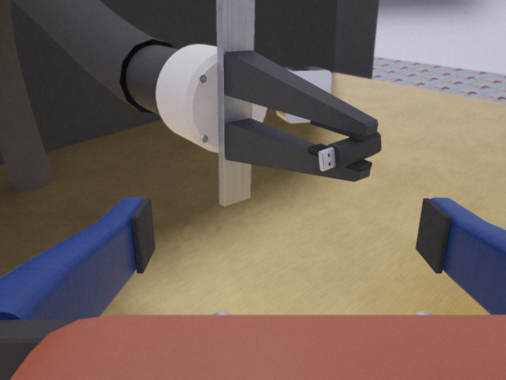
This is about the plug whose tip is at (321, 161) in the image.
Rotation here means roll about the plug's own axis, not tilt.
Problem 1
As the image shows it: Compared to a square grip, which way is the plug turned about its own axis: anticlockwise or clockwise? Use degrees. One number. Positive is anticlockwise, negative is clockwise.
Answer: 12
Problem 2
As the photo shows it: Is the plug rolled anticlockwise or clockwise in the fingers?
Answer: Anticlockwise
